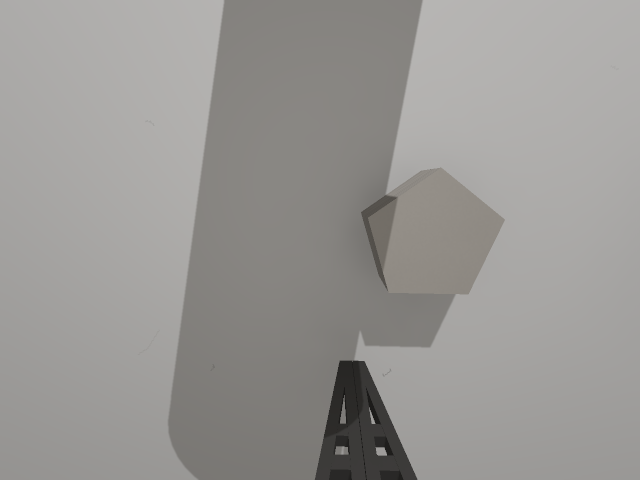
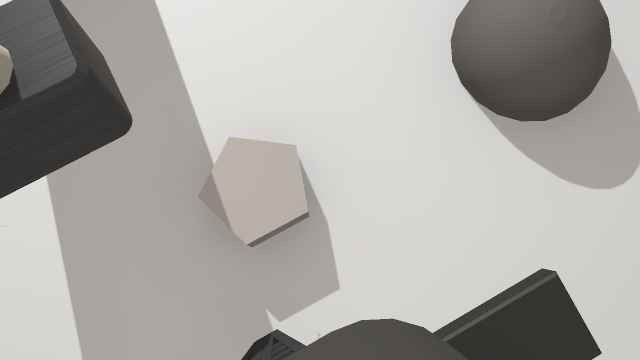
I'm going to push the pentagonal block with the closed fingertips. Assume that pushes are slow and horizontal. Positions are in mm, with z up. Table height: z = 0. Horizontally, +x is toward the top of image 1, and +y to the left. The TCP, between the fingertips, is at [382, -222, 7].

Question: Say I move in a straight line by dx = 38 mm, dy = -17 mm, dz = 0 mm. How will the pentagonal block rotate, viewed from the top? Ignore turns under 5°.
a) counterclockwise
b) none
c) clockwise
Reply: b

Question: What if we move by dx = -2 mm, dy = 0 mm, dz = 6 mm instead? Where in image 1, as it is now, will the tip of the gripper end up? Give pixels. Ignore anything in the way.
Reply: [353, 381]

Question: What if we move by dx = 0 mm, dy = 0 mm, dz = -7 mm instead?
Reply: [350, 354]

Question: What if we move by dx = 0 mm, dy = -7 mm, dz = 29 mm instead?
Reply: [387, 436]
